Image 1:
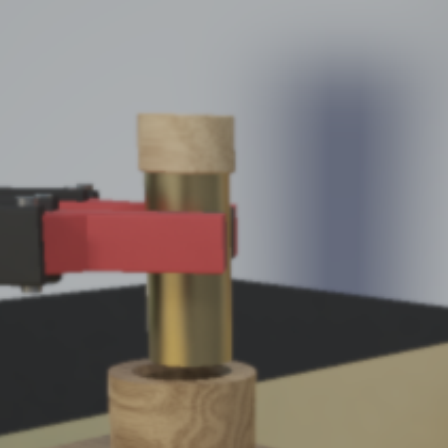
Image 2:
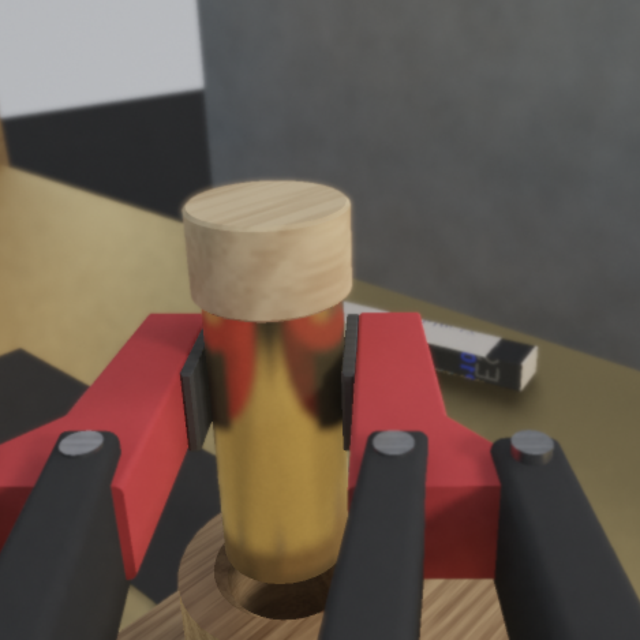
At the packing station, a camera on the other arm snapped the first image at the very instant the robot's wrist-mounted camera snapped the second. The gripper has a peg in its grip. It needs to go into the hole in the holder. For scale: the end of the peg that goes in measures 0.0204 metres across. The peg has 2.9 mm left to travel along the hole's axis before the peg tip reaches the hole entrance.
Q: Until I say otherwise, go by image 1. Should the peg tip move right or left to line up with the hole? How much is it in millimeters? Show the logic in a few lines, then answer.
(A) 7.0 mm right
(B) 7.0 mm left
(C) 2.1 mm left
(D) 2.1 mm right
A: Lower end at [190, 358], hole at [182, 370]
Gap along the axis ≈ 2.9 mm
Pushed straight in, it lands at [190, 370]
Its miss has a component of 8.4 px right
Scale that way ≈ 4.07 px/mm
Offset = 8.4 / 4.07 = 2.1 mm
Answer: C
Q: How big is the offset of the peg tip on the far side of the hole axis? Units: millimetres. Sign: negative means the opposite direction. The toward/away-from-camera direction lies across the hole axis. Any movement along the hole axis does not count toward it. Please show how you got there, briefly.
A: Image 1: lower end at [190, 358], hole at [182, 370]
Image 2: lower end at [287, 537], hole at [291, 559]
Let g be the gap along the axis, d the offset away from image 1's camera, and s the offset to the right in image 1
s ≈ 2.1 mm
In image 1 it looks 2.9 mm out along the axis: 0.98 g + 0.19 d = 2.9
In image 2 it looks -0.4 mm across the axis (right is positive): -1.0 d + 0.03 s = -0.4
Solving: g = 2.9 mm, d = 0.5 mm
Answer: 0.5
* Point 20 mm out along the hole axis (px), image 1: [180, 289]
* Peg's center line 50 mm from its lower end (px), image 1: [186, 148]
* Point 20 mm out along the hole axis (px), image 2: [285, 458]
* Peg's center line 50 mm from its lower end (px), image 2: [270, 254]
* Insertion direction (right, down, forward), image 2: [0.00, 0.93, 0.37]
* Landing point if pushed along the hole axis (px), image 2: [288, 551]
